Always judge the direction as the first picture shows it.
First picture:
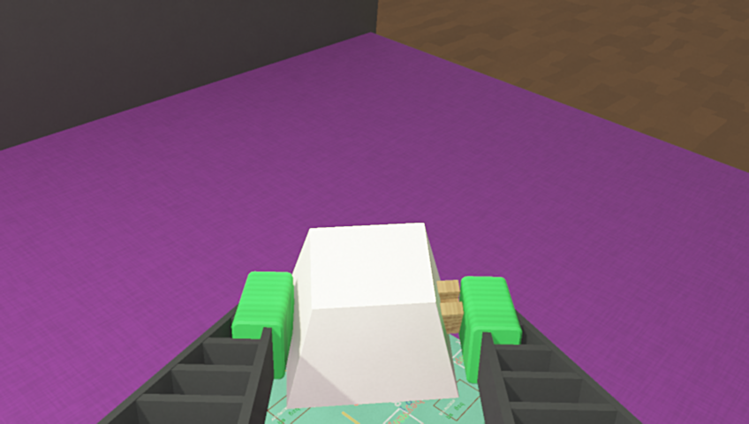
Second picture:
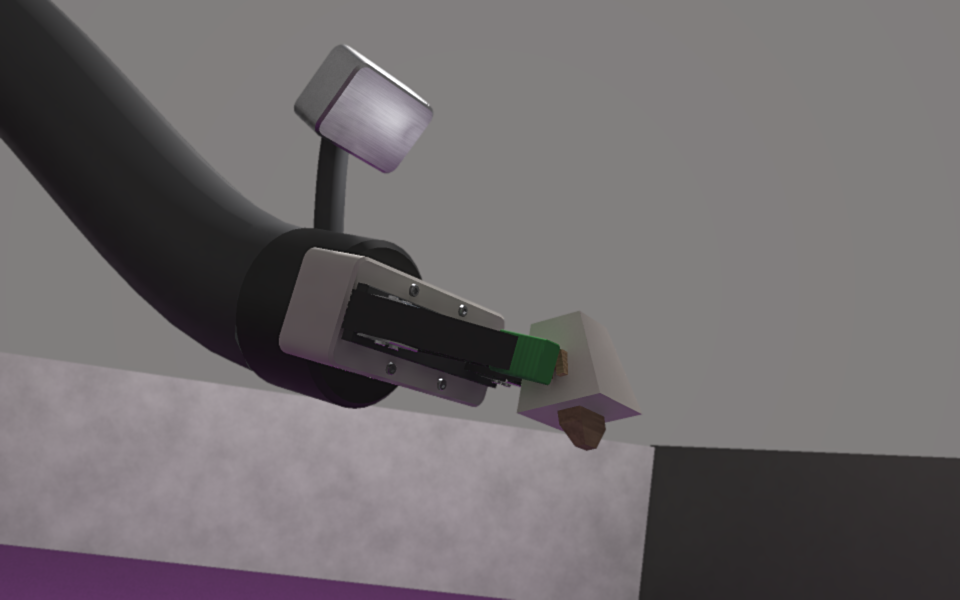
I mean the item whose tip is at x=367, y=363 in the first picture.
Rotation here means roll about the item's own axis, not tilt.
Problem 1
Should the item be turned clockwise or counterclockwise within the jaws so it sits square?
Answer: clockwise
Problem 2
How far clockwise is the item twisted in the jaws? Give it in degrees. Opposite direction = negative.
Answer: -5
